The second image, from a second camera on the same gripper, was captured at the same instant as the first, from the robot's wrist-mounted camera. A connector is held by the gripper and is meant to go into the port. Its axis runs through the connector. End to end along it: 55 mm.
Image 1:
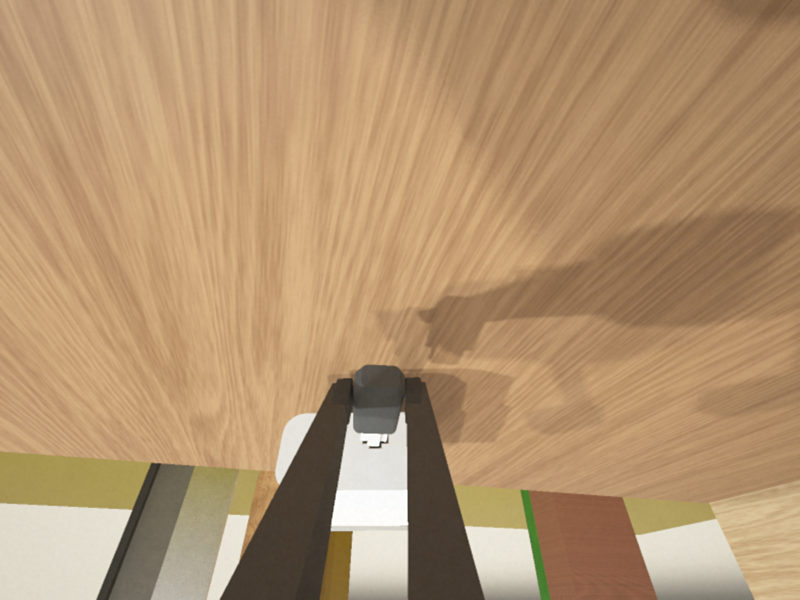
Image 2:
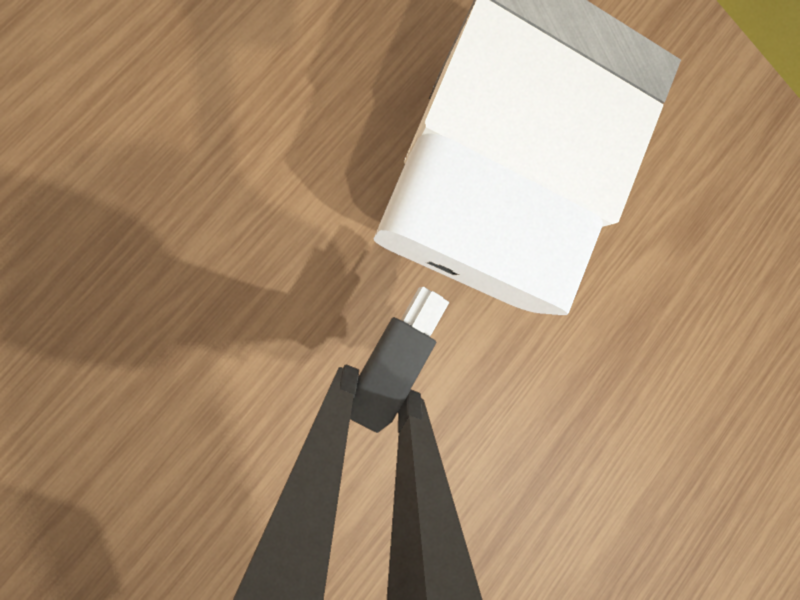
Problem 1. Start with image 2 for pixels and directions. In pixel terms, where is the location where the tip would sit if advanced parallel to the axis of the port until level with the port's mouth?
[444, 268]
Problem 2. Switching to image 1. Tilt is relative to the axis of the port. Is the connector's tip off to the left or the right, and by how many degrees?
The left, 7°
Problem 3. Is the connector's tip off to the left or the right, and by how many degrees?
The left, 7°
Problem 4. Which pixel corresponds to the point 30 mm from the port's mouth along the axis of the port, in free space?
[370, 410]
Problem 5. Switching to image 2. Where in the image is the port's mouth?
[442, 268]
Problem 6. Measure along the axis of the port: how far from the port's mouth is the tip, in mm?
11.0 mm
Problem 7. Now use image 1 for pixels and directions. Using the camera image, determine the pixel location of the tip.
[373, 433]
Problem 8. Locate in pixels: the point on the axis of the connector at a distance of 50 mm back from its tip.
[379, 382]
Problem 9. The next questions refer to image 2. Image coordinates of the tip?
[433, 294]
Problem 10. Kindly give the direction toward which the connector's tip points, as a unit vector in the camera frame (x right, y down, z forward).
[0.49, -0.87, 0.08]
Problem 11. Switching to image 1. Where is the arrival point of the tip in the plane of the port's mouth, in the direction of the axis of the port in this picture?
[375, 442]
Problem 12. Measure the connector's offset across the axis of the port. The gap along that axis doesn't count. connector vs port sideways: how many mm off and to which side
0.8 mm, left
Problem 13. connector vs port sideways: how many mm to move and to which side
0.8 mm, right
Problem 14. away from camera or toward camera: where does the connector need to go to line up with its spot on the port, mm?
away from camera, 2.9 mm
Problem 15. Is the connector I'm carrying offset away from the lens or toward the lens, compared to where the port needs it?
It's offset toward the lens.
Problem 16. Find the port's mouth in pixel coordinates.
[375, 435]
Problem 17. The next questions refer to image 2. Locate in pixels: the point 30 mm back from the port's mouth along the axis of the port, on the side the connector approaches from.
[413, 339]
